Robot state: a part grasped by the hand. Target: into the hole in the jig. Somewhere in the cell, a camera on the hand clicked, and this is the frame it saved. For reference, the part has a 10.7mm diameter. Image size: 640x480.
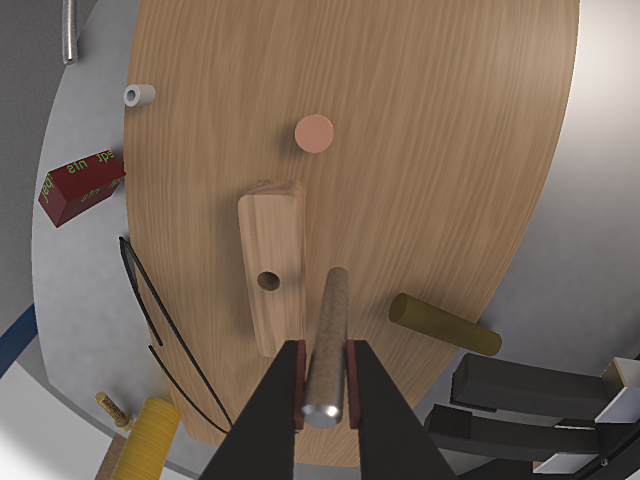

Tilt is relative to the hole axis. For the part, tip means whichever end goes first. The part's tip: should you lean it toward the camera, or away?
toward

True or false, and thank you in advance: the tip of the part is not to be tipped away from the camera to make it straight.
True

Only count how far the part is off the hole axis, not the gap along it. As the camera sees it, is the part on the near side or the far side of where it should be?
the near side

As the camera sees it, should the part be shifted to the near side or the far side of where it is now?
the far side

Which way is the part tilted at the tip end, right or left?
Right

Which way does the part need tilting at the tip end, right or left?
Left

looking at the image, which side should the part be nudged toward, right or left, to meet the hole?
left

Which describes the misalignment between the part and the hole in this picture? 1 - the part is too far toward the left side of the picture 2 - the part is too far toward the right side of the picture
2

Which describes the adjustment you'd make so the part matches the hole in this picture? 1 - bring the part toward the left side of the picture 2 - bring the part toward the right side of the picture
1
